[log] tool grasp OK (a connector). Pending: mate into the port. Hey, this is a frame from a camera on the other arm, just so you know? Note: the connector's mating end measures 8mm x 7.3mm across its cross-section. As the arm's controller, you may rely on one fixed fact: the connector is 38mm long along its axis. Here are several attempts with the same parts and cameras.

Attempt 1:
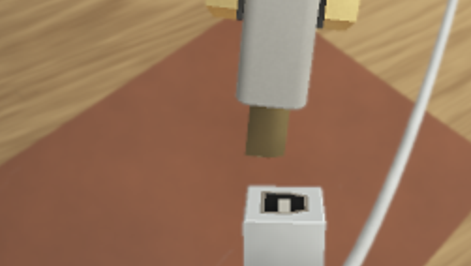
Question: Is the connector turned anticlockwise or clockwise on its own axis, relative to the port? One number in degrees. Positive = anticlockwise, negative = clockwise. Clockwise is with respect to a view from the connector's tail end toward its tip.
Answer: 0
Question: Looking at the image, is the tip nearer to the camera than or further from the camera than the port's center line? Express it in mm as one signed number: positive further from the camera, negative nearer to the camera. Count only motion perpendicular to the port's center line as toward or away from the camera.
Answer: 0.2
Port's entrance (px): (284, 202)

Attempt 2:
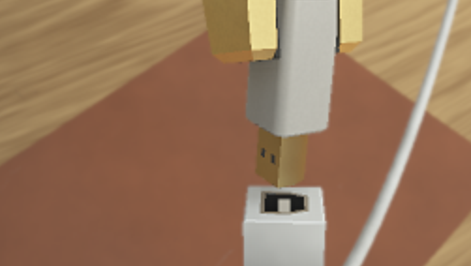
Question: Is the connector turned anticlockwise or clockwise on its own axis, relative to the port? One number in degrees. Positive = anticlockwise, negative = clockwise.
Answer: 35
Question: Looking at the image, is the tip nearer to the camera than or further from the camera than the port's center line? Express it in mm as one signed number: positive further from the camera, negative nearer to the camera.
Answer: 4.7
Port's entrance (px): (284, 202)

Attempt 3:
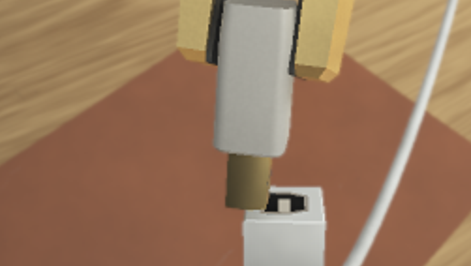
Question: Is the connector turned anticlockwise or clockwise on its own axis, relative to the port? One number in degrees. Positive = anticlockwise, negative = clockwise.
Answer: -5
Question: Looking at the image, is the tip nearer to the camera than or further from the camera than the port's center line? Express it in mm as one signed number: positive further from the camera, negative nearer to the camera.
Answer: -6.0
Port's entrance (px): (284, 202)

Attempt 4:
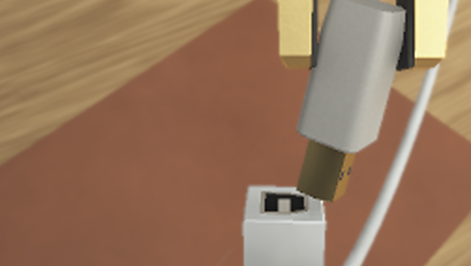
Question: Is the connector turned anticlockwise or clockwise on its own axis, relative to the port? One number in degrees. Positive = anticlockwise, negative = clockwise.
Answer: -29
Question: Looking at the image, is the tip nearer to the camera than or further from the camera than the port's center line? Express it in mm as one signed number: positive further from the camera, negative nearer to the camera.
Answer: -1.8
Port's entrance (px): (284, 202)

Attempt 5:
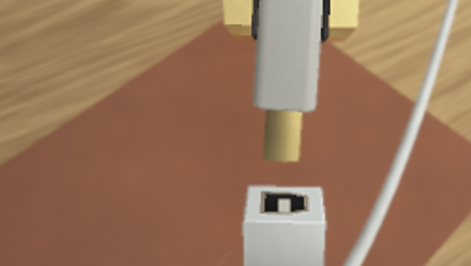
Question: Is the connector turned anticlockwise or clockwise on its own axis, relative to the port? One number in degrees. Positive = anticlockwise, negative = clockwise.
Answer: -3
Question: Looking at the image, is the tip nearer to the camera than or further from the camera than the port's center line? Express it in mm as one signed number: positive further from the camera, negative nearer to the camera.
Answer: 12.2
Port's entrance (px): (284, 202)
